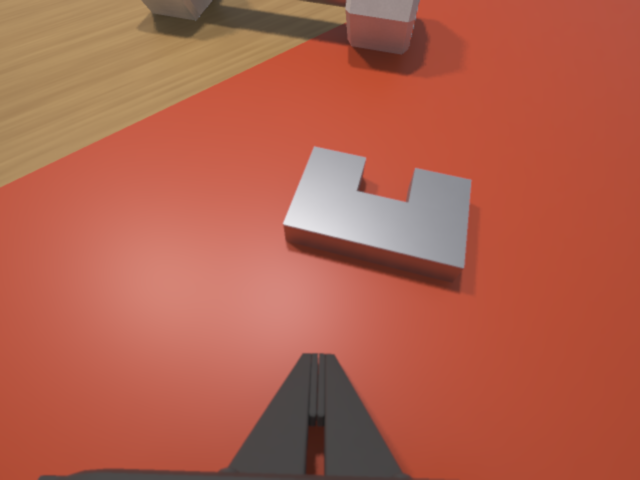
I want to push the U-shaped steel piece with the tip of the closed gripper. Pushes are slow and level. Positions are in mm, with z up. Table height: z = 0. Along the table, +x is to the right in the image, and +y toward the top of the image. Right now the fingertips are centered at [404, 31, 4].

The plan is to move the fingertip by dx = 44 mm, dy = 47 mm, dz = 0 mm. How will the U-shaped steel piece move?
It slides, and turns counterclockwise by about 20° (seen from above).

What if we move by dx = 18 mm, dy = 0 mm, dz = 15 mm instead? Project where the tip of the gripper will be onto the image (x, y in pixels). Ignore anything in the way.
[375, 346]
